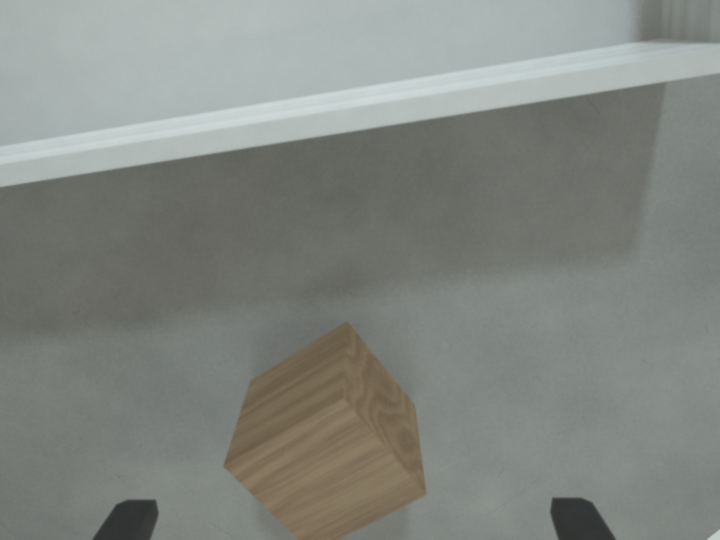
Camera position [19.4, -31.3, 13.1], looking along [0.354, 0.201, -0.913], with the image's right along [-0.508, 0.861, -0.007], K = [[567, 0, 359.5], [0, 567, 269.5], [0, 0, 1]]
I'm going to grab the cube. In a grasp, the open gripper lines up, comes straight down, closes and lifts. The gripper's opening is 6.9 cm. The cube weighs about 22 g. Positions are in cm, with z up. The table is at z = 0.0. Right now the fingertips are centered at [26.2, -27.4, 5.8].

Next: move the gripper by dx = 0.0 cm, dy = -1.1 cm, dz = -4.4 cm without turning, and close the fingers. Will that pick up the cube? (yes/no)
no
